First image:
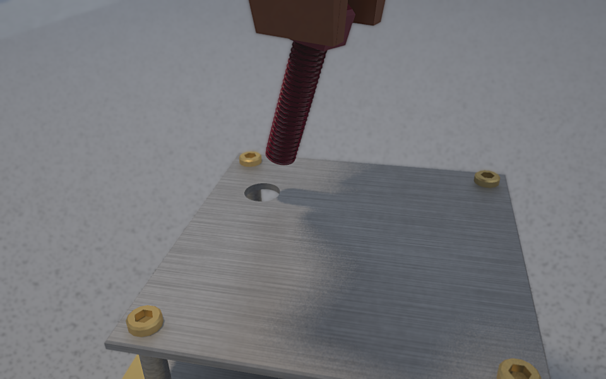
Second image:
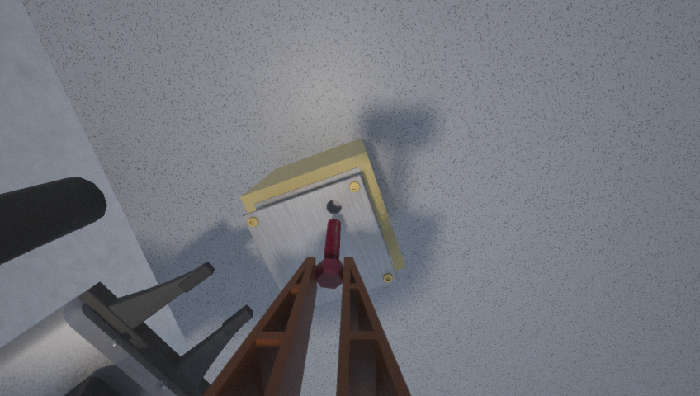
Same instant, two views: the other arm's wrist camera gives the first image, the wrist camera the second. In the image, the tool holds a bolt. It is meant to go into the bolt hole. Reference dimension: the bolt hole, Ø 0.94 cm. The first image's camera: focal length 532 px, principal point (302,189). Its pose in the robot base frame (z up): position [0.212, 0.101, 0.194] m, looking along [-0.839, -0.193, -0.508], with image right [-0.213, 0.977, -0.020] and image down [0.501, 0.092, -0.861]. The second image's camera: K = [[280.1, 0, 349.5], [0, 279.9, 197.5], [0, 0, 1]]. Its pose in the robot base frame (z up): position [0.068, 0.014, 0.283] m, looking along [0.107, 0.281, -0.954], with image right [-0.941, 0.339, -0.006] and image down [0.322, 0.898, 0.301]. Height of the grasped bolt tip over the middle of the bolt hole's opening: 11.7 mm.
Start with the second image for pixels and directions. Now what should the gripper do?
Swing the bolt's tail end 3° left and 18° toward the camera, pivoting on its tip. Move the bolt 1.8 mm left and 5.6 mm toward the camera. Then push it straight in.
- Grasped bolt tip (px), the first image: (280,156)
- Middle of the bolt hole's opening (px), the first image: (262,192)
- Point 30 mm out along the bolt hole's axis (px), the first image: (254,82)
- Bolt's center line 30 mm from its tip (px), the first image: (310,45)
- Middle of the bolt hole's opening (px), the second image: (334,207)
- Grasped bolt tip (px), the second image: (334,223)
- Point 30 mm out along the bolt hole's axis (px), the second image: (330,226)
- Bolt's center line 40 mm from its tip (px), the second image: (329,280)
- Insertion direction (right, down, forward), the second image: [0.01, -0.30, 0.95]
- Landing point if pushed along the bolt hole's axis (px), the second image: (335,216)
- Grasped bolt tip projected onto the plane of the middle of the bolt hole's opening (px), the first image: (282,196)

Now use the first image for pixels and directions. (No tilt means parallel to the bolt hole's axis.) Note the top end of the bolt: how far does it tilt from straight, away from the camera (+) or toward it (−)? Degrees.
-11°

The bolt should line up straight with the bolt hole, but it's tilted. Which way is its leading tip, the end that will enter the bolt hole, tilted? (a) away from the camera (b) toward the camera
a
